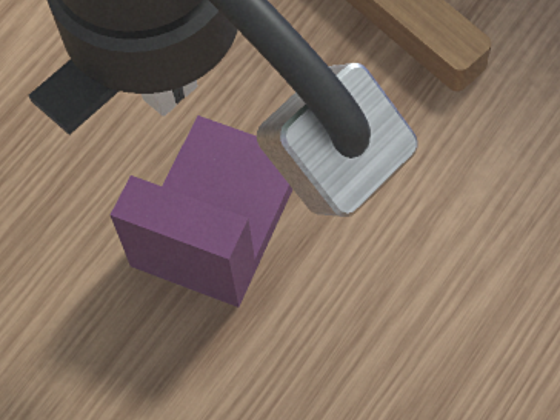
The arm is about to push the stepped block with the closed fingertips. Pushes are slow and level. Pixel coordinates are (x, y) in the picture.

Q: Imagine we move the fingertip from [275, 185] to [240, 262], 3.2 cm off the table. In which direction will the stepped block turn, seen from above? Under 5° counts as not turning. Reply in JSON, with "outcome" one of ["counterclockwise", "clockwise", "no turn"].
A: {"outcome": "clockwise"}
